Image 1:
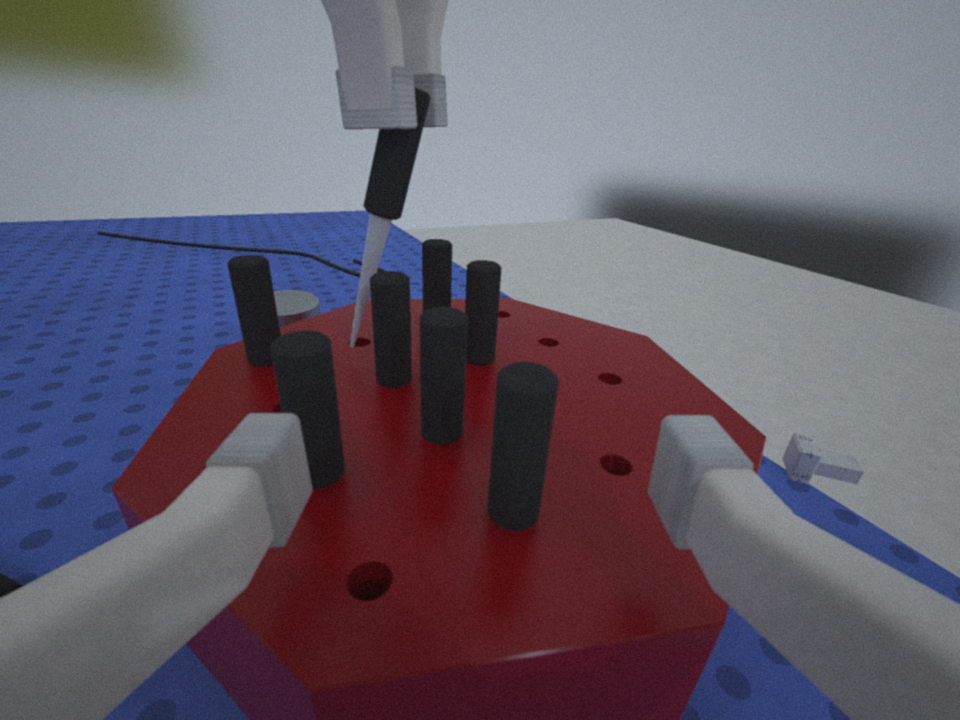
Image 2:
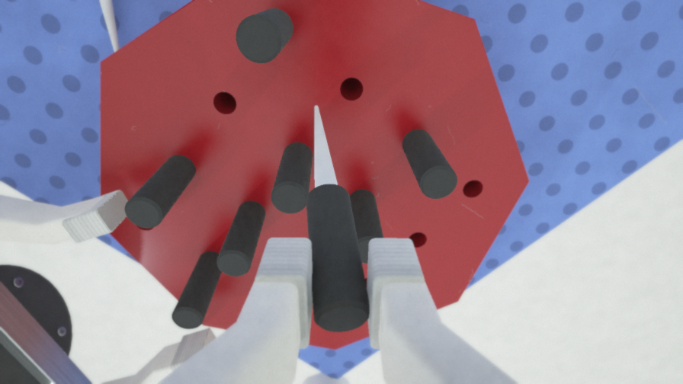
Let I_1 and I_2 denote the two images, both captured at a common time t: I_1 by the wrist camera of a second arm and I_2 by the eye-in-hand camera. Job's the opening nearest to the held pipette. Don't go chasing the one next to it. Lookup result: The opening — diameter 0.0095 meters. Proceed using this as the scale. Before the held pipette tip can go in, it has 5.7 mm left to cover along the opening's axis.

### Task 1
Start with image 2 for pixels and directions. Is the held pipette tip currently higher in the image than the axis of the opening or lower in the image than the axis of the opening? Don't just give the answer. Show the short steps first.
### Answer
Tip at x=316, y=107, opening at x=351, y=89
Gap along the axis ≈ 5.7 mm
Pushed straight in, it lands at x=316, y=103
Its miss has a component of 13.9 px toward the bottom of the picture
Scale that way ≈ 2.41 px/mm
Offset = 13.9 / 2.41 = 5.8 mm
=> lower
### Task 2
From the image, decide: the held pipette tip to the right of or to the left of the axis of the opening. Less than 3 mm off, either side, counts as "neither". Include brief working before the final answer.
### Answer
Tip at x=316, y=107, opening at x=351, y=89
Gap along the axis ≈ 5.7 mm
Pushed straight in, it lands at x=316, y=103
Its miss has a component of 35.1 px to the left
Scale that way ≈ 2.41 px/mm
Offset = 35.1 / 2.41 = 14.6 mm
=> left
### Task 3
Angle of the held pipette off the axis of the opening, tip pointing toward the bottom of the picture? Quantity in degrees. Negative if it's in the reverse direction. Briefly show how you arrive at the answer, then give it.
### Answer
Tip at x=316, y=107
50 mm back along its center line: x=326, y=190
If it were straight, that would be at x=310, y=155
The difference has a component of 38.3 px toward the bottom of the picture
At about 3.03 px/mm, that's 38.3 / 3.03 = 12.6 mm
Its back end leans asin(12.6 / 50) = 15° that way, so its tip points toward the top of the picture
=> -15
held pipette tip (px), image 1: x=351, y=346
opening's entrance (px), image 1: x=359, y=342
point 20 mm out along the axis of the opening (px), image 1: x=356, y=298
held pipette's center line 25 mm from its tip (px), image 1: x=364, y=288
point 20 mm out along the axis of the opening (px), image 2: x=354, y=102
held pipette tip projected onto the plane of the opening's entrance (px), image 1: x=352, y=358
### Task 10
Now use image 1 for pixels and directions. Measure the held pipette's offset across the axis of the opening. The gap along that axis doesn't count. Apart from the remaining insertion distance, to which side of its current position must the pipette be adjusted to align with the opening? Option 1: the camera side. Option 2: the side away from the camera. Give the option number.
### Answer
2
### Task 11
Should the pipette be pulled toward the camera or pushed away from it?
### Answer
pushed
